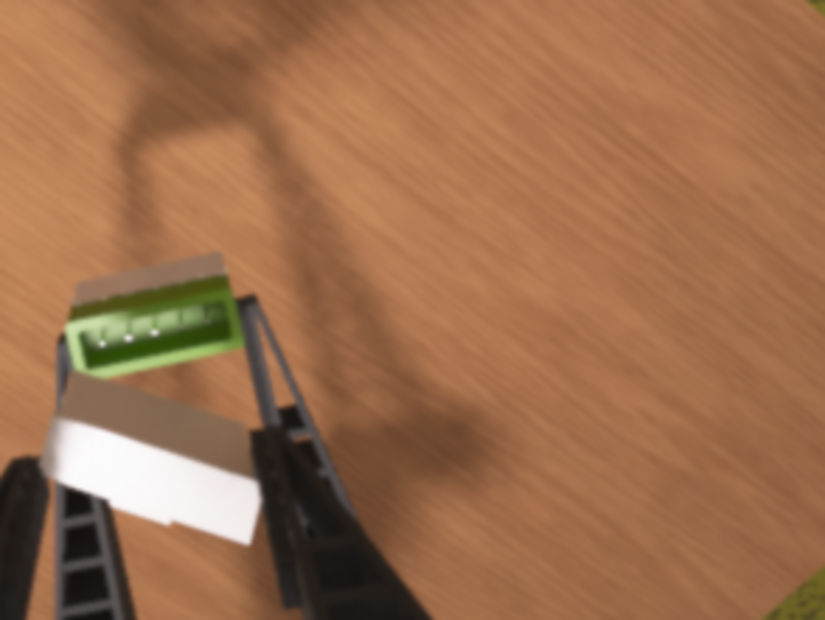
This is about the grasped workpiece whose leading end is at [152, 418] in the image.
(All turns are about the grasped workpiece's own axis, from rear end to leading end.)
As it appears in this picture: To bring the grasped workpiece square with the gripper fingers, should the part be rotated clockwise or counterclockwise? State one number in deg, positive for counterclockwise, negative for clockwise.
23.4

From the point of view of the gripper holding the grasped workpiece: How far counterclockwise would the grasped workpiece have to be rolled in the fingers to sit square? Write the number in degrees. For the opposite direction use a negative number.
23.4
